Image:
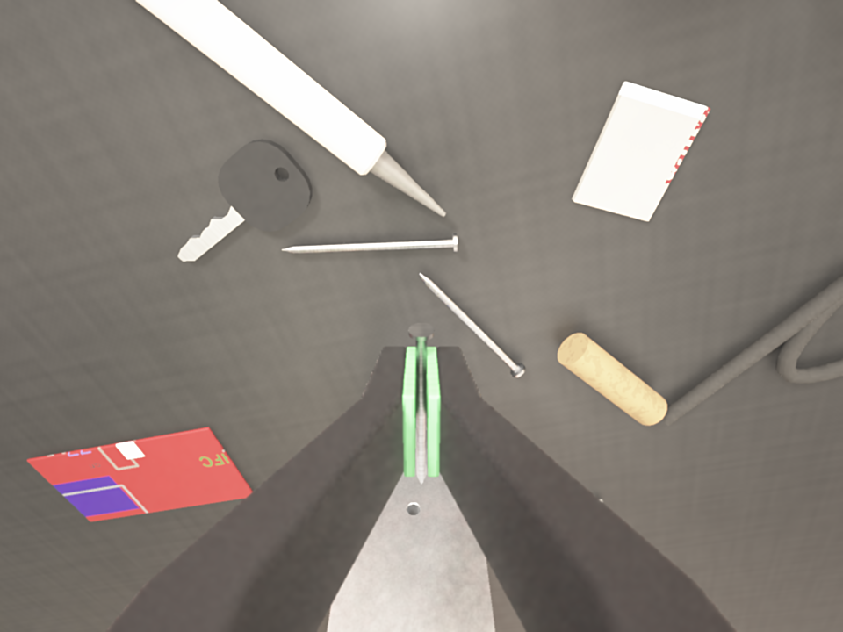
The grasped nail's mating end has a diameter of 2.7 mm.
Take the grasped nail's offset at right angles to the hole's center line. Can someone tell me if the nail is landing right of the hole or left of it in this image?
It's landing right of it.
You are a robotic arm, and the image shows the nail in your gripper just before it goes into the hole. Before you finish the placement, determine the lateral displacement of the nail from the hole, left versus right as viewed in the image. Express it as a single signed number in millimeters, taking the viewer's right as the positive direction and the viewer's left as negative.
+2.5 mm
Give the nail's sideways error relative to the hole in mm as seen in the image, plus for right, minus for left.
+2.5 mm
